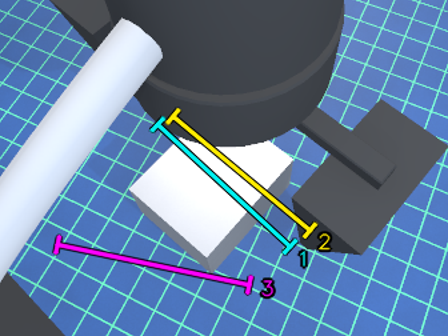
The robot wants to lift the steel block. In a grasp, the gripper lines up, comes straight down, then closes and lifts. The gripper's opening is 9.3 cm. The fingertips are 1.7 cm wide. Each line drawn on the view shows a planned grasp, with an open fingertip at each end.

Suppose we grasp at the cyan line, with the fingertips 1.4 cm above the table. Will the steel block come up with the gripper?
Yes
